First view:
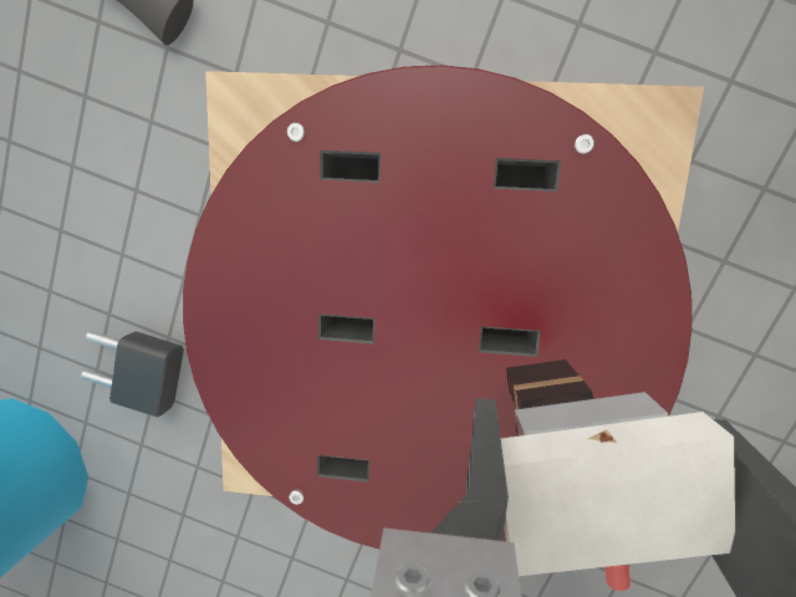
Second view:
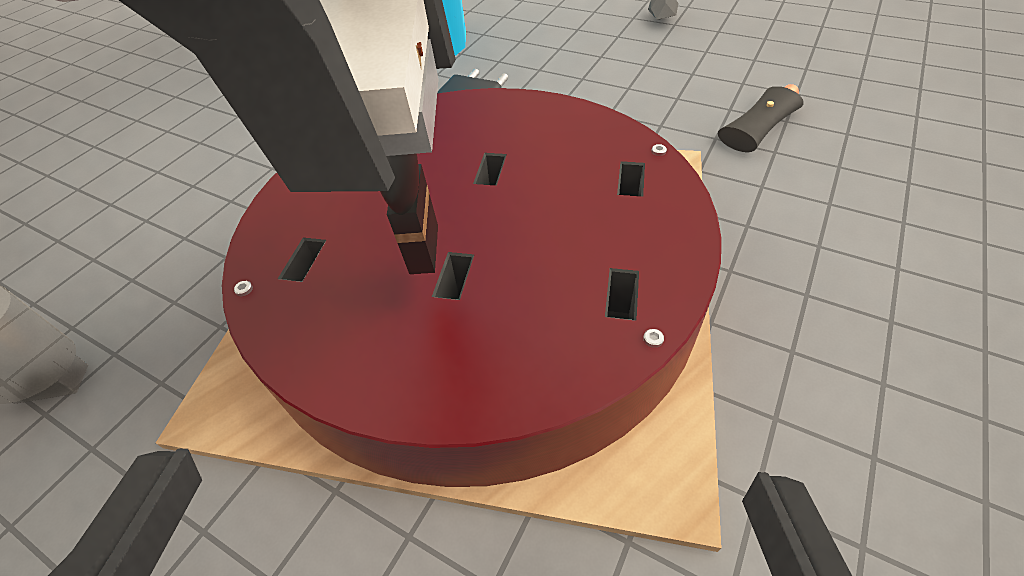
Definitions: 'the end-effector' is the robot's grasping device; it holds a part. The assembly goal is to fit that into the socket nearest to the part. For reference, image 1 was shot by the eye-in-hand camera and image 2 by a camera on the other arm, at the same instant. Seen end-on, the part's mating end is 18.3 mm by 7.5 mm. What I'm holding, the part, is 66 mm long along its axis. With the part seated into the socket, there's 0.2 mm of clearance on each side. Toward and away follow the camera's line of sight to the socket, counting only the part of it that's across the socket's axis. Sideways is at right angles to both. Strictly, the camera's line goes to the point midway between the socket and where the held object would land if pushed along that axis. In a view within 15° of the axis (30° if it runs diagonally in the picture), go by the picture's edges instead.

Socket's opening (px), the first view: [509, 341]
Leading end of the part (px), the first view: [536, 374]
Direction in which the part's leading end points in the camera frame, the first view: [0.04, -0.24, 0.97]
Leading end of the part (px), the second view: [424, 250]
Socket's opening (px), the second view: [453, 275]
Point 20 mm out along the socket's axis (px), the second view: [444, 232]
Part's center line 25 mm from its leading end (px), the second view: [404, 189]
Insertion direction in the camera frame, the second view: [0.07, 0.63, 0.77]
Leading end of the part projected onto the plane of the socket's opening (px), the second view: [435, 289]
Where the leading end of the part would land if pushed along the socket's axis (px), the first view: [528, 355]
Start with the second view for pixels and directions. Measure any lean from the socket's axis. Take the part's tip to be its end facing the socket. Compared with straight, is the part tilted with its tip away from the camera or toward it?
It's tilted with its tip away from the camera.
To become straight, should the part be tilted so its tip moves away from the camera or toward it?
It should be tilted so its tip moves toward the camera.
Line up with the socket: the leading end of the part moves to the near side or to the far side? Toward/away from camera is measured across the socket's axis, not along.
Far side
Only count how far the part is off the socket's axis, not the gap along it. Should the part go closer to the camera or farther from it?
Farther
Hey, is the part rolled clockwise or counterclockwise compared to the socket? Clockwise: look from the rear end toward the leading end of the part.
Counterclockwise
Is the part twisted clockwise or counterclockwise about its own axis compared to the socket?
Counterclockwise
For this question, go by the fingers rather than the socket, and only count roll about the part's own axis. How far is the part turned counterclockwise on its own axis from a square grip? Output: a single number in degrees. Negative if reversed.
12.6
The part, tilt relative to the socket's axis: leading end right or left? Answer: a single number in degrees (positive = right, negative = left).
1.5
